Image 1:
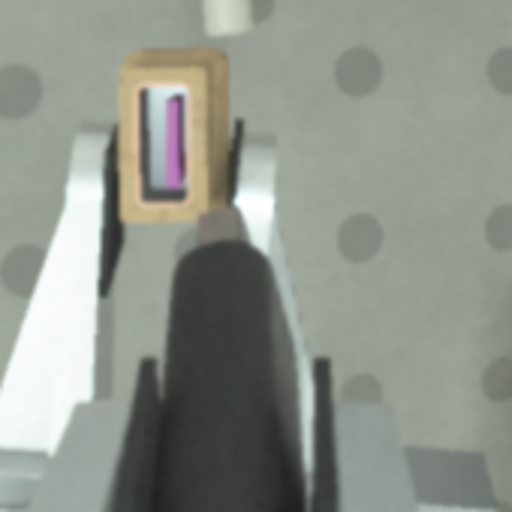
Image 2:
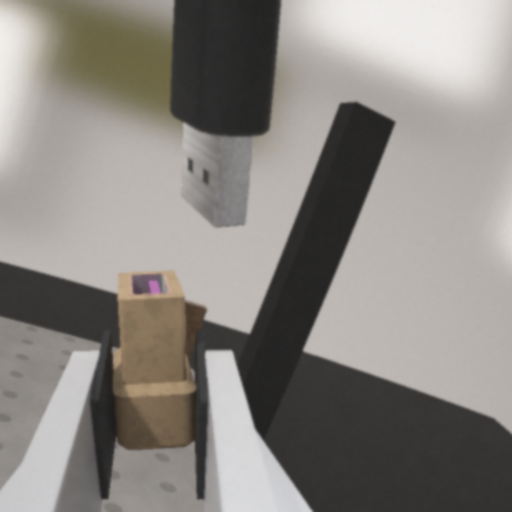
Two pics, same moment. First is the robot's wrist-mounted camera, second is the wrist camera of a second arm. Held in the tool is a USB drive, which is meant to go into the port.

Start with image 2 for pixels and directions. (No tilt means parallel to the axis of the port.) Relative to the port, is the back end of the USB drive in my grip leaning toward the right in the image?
Yes

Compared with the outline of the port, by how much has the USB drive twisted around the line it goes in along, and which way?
Anticlockwise, 14.6°.

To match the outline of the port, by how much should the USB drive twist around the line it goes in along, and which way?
Clockwise, 14.6°.

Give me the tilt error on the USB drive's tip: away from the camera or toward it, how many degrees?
Away from the camera, 13.4°

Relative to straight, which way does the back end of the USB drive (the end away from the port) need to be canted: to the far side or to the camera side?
Far side

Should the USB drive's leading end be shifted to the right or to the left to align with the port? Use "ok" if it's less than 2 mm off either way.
left

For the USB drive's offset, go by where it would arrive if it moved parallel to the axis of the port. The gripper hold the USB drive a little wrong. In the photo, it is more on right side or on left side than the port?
Right side

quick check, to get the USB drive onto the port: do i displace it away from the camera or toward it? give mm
away from the camera, 9.7 mm

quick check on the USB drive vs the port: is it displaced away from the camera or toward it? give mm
toward the camera, 9.7 mm
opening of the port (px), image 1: (162, 145)
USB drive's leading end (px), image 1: (234, 261)
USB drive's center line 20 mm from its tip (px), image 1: (234, 358)
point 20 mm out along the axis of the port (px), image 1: (143, 167)
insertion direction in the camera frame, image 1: [-0.01, -0.42, 0.91]
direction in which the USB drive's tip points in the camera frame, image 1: [-0.04, -0.62, 0.78]
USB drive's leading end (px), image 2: (211, 210)
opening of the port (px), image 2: (148, 283)
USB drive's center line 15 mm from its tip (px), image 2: (219, 99)
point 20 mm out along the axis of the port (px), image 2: (144, 152)
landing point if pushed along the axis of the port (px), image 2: (211, 299)
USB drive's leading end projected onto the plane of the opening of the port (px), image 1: (239, 240)

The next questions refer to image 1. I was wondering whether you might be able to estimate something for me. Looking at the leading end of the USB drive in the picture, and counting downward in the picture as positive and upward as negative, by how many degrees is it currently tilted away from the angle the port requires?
-13.7°
